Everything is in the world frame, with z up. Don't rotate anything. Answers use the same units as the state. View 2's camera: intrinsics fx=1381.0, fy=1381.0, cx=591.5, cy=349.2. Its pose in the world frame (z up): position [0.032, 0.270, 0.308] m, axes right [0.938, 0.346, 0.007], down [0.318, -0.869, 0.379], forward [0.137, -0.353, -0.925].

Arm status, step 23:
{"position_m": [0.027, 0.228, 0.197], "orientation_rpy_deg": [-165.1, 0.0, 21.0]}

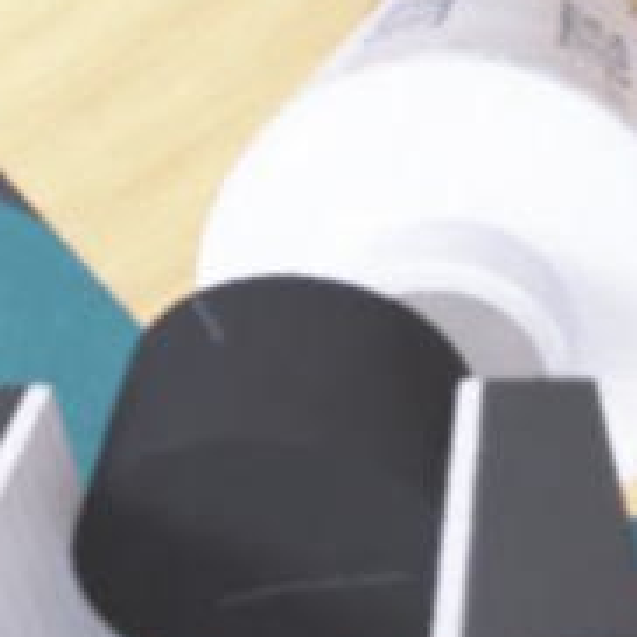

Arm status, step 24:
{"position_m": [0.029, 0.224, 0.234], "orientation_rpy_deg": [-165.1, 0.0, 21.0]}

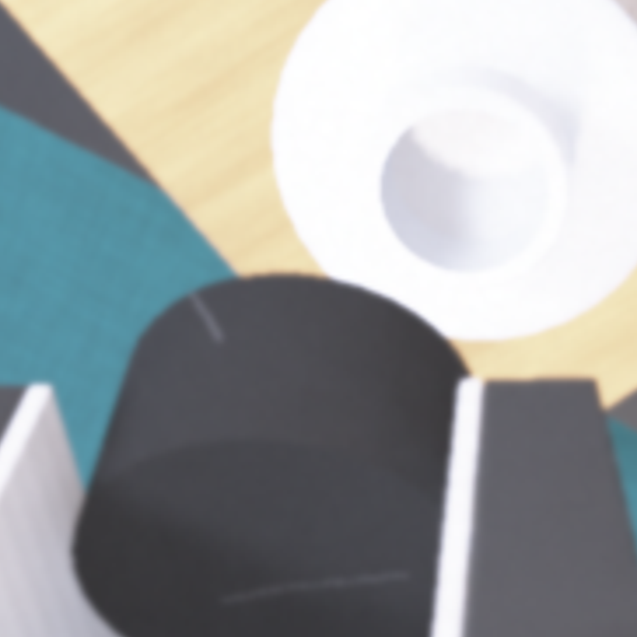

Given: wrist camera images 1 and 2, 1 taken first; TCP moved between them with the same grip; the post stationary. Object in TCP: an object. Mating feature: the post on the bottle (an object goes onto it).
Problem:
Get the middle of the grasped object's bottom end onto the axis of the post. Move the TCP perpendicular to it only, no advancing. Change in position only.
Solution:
[0.006, 0.005, 0.000]
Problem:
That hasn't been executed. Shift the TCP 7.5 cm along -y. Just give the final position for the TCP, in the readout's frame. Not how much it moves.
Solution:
[0.029, 0.149, 0.234]
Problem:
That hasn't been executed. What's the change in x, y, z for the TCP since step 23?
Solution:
[0.002, -0.004, 0.037]
